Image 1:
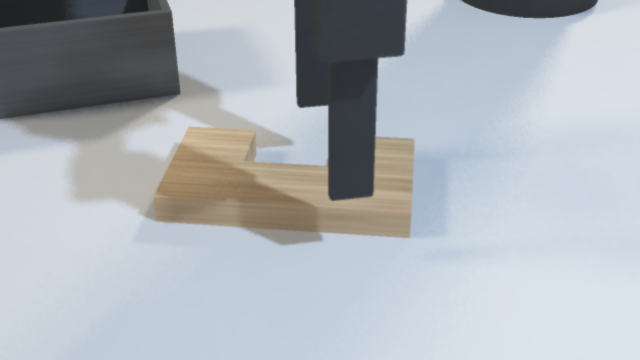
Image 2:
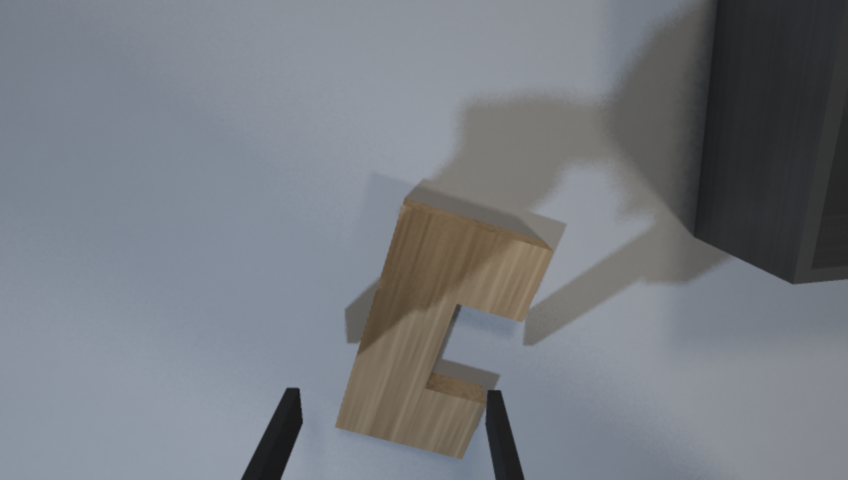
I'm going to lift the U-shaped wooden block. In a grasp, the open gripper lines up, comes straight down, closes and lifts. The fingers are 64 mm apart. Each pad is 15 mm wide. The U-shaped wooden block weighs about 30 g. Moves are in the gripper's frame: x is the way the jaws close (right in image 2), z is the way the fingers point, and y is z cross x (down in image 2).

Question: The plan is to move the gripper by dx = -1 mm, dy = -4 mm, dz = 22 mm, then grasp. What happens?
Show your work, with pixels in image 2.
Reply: Open fingertips: [315, 356] and [475, 358]
Their height above the table: 5 mm
Way in: clear.
The fingers overlap it by 7 mm from their tips.
Width at the pads: 34 mm
Once gripped, the pads press on it about 10° from head-on.
Weight: about 30 g
Center of mass: [427, 335], 17 mm horizontally from the middle of where it's gripped
The pads can hold that.
Answer: It's held firmly, and lifts cleanly.
